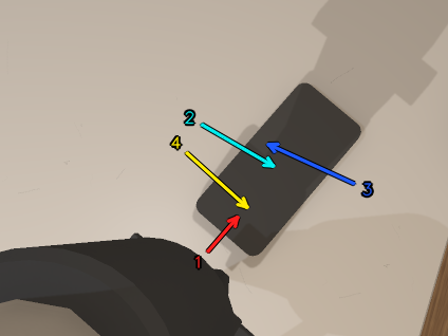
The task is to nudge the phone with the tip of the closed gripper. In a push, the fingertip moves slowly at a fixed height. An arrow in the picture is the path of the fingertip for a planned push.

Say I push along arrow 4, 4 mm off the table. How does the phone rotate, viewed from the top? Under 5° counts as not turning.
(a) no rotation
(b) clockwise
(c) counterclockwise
c
